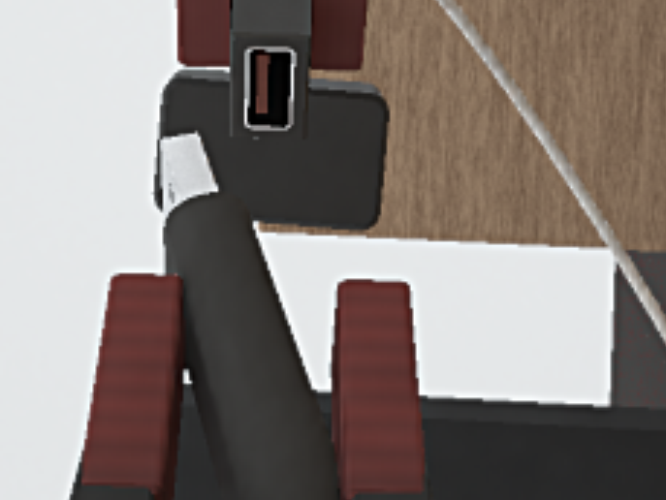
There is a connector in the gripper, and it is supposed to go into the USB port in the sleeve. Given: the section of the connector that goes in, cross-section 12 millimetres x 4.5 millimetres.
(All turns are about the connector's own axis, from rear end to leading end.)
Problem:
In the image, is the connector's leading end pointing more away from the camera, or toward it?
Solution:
Away
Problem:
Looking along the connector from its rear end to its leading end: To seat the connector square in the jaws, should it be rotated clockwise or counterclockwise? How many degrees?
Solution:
0°
